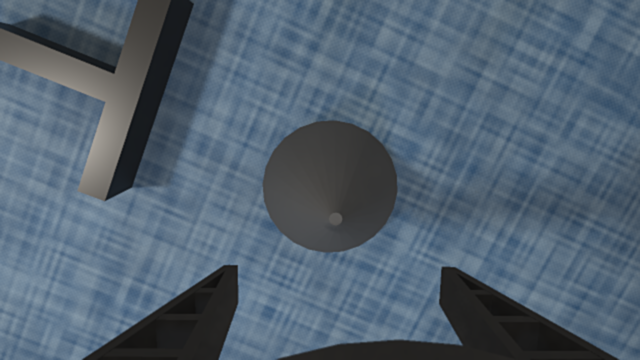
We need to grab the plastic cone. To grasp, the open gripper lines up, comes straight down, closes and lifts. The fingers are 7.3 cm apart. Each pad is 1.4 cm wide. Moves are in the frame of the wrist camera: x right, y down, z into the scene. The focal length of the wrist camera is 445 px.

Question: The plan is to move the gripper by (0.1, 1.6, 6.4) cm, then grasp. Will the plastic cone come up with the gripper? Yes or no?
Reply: No

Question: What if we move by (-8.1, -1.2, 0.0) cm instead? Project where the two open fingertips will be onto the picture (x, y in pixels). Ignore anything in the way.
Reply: (13, 251) and (216, 253)

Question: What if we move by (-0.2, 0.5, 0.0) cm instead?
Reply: (233, 296) and (435, 297)

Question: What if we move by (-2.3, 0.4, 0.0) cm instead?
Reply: (175, 295) and (377, 297)

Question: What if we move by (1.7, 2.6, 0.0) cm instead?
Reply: (284, 356) and (486, 357)

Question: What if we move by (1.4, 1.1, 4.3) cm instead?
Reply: (286, 285) and (445, 286)

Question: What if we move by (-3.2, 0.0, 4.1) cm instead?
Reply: (184, 262) and (346, 264)

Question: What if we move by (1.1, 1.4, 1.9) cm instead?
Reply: (275, 306) and (455, 308)

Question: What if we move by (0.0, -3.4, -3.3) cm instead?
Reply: (217, 191) and (470, 194)
